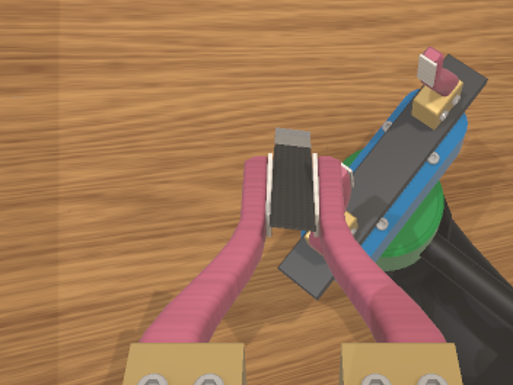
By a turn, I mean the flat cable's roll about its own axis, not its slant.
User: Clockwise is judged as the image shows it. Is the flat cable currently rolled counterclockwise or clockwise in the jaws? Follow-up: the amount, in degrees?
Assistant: clockwise, 7°

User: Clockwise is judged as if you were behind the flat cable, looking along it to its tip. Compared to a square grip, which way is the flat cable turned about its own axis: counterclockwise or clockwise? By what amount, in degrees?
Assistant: clockwise, 7°

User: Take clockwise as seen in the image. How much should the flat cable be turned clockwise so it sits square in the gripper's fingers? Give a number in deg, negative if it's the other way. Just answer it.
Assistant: -7

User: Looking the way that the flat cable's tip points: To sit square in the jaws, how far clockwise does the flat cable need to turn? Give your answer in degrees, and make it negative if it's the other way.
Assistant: -7
